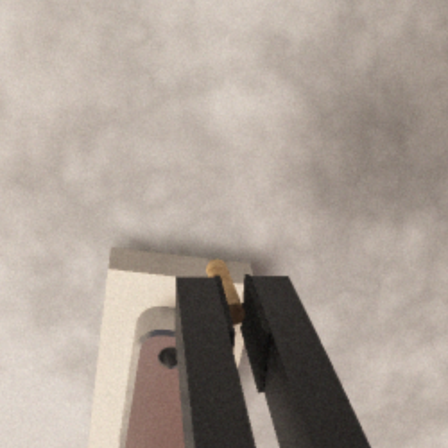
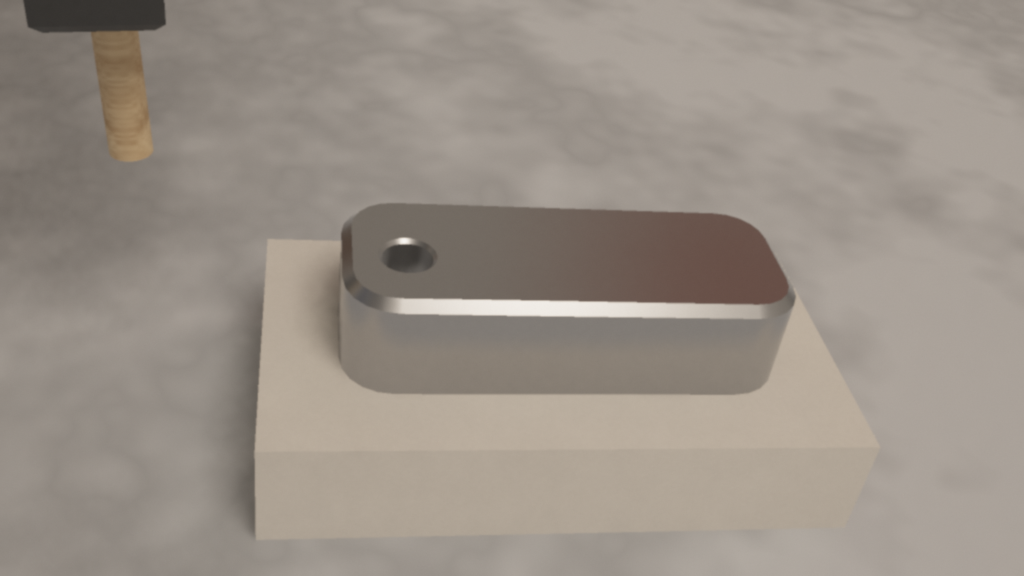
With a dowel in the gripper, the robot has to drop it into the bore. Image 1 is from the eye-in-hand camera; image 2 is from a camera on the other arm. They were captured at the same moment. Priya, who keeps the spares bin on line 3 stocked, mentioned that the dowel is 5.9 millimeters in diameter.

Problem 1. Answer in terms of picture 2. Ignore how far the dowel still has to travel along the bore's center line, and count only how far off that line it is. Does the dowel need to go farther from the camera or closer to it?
Closer to the camera, by 7.8 mm.
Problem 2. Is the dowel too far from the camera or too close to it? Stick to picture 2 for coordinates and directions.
Too far from the camera, by 7.8 mm.
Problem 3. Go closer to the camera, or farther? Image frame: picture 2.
Closer.
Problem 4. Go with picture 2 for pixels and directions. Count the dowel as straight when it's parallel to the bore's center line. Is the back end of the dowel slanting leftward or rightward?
It slants leftward.
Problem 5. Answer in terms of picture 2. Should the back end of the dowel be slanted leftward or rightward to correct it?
It should be slanted rightward.
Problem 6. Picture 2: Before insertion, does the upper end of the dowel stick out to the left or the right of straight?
left
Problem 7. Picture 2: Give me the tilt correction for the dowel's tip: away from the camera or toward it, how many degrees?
Away from the camera, 2°
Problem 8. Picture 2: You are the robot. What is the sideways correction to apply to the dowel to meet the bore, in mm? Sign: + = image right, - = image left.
+38.5 mm
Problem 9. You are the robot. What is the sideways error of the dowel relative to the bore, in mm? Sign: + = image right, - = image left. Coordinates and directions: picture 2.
-38.5 mm
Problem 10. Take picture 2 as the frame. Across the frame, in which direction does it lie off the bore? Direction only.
left
